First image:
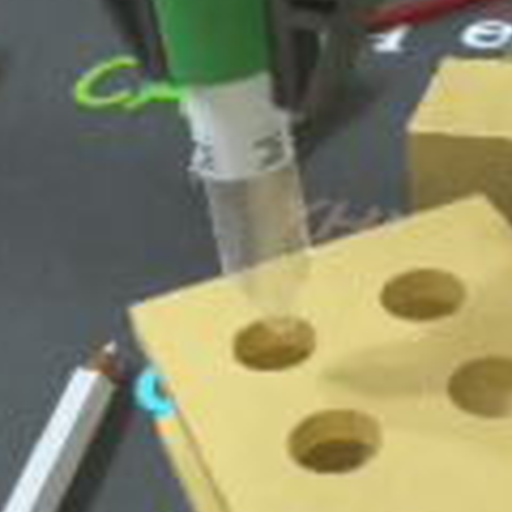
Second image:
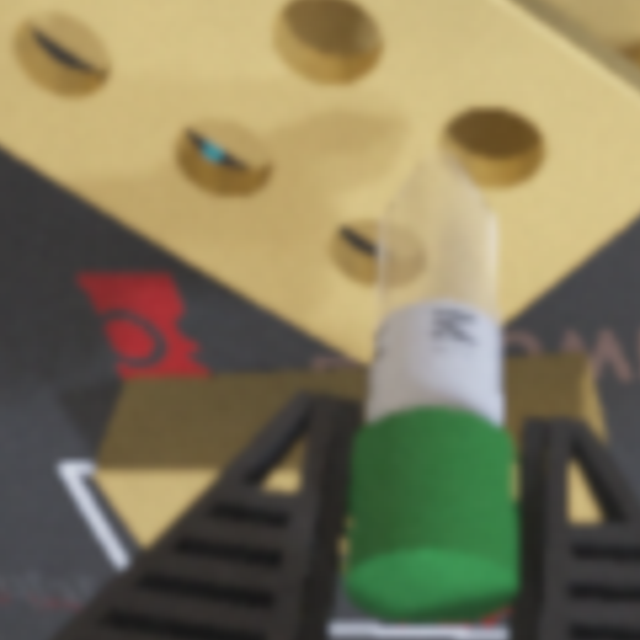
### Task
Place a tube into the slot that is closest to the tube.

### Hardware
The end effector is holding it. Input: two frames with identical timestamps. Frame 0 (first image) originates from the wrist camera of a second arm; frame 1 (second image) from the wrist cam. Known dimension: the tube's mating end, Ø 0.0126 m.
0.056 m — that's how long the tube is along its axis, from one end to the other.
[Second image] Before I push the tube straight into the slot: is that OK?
No. Tilt the tube's tail end 6° left and 2° to the near side, pivoting on its tip. Move the tube 6.1 mm right and 4.6 mm to the far side. Then slide it straight in.
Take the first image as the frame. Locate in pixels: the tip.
[281, 328]
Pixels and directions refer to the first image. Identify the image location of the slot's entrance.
[274, 343]
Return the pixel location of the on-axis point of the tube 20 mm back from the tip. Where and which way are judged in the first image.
[256, 207]
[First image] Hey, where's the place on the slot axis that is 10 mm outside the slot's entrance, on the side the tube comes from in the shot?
[267, 291]
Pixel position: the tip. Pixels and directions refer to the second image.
[439, 157]
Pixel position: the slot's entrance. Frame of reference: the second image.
[491, 149]
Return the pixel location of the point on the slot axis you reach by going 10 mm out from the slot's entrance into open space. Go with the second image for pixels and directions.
[485, 202]
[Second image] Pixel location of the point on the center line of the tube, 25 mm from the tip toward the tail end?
[436, 322]
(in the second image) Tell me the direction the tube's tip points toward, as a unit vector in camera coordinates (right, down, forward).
[0.02, -0.61, 0.79]
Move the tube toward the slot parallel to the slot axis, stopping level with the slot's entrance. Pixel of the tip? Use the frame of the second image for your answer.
[446, 113]
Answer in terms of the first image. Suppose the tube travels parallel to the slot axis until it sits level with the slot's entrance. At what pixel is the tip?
[287, 372]
